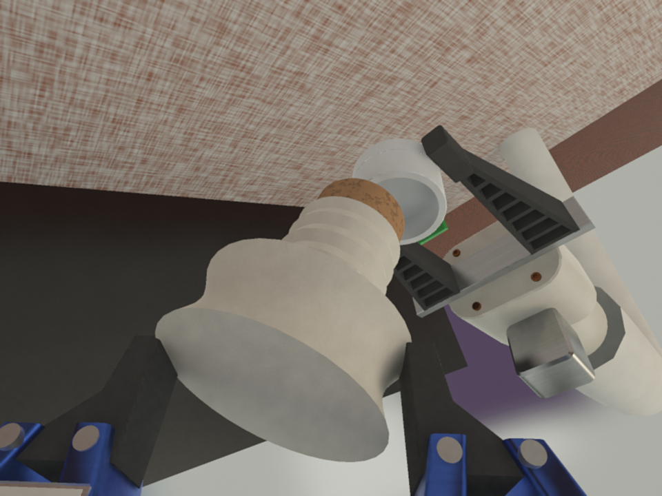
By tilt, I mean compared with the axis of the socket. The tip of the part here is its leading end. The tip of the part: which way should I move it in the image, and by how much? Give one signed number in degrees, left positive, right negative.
17°

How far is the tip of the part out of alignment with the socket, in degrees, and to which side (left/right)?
17 degrees, right

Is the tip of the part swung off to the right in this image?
Yes.

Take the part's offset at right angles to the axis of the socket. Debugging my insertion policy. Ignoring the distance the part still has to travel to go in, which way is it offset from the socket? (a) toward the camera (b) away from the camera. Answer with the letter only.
a

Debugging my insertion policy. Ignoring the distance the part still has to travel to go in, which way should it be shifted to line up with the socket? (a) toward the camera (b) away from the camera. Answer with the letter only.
b

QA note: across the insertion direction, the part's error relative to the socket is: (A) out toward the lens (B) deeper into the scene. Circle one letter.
A

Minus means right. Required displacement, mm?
-14 mm

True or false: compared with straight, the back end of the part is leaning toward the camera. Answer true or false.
true

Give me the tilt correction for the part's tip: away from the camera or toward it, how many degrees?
Toward the camera, 2°

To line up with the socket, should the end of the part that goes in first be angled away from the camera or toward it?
toward
